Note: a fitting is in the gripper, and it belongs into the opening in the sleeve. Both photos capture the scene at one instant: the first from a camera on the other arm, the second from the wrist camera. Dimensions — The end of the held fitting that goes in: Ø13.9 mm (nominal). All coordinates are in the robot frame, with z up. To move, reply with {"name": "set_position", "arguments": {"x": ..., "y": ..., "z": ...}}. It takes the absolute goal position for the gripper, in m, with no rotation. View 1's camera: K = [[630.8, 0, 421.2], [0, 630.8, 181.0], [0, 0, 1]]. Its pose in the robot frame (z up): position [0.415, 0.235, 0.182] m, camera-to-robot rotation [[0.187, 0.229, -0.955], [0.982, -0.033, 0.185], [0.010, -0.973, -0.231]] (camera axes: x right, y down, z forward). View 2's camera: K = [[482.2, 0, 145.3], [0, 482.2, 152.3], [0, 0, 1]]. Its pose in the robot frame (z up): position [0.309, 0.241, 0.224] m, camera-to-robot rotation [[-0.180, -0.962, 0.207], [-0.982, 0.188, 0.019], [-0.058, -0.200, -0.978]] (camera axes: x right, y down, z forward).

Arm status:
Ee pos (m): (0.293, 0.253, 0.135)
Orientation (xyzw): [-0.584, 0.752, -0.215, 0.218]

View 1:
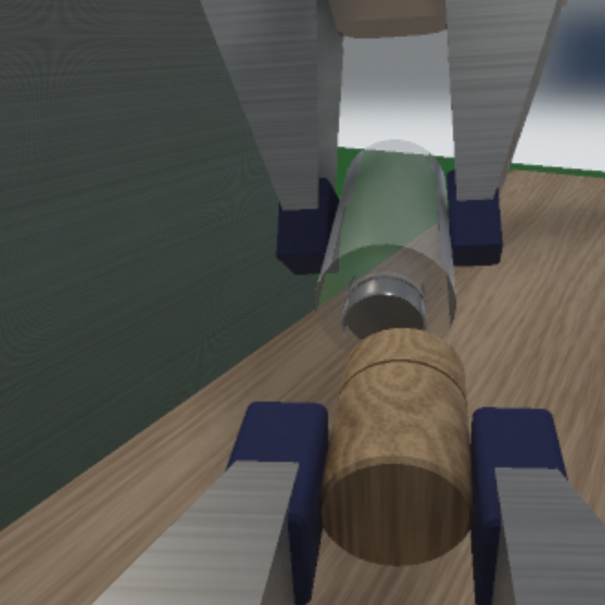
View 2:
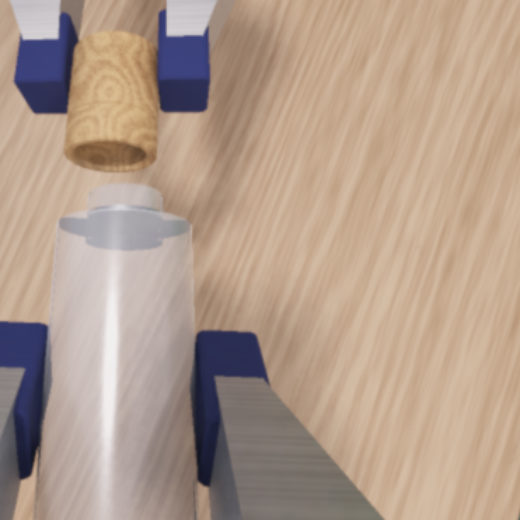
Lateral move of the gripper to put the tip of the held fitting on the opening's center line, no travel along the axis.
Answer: {"name": "set_position", "arguments": {"x": 0.293, "y": 0.257, "z": 0.133}}
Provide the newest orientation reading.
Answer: [-0.584, 0.752, -0.215, 0.218]
